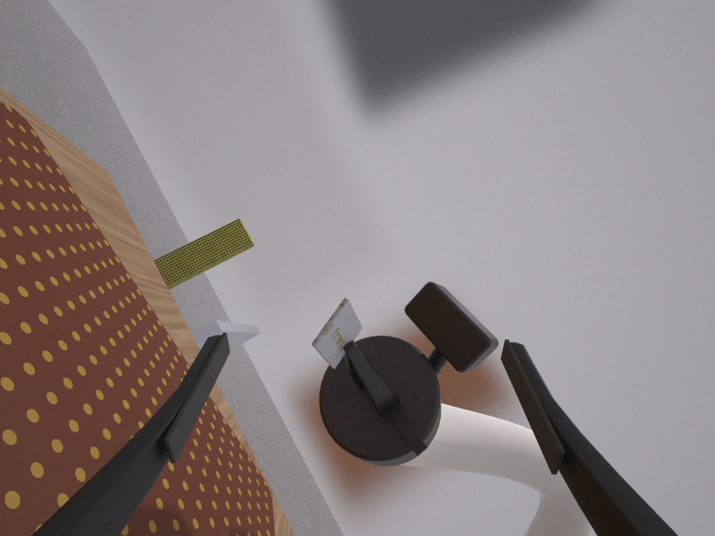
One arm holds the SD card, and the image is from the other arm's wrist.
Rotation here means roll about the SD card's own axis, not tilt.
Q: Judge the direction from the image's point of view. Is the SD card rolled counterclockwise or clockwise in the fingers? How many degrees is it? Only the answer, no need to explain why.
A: 19° counterclockwise

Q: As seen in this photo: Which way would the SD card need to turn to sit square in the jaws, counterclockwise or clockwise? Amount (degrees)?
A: 19° clockwise

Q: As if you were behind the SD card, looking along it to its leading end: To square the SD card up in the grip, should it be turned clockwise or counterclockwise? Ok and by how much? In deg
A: 19° counterclockwise

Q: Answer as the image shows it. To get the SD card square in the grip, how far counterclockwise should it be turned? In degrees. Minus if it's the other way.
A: -19
